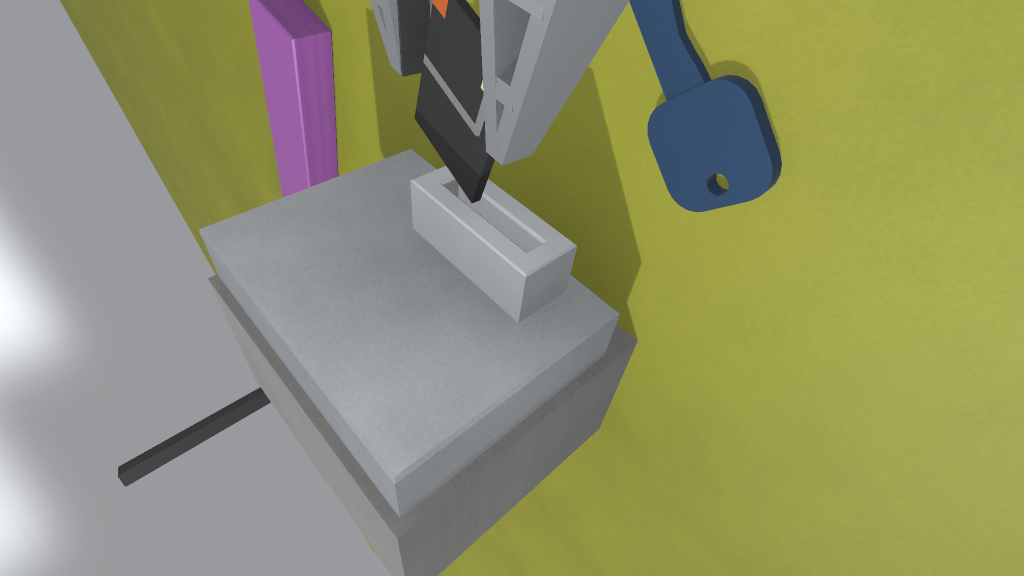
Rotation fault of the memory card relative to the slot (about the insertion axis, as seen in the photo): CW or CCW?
CW
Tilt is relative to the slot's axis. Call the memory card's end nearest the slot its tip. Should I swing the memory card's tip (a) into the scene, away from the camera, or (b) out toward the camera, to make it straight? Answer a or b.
b
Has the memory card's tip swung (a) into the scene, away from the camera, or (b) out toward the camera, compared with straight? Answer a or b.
a
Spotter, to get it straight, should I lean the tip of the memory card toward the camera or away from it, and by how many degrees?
Toward the camera, 14°
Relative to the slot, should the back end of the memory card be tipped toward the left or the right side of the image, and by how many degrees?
Toward the left side, 10 degrees
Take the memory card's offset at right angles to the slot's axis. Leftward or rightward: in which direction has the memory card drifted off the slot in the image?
Leftward
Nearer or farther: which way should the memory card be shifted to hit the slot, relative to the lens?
Nearer
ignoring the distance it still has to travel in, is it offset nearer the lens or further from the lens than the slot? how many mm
further from the lens, 9.8 mm
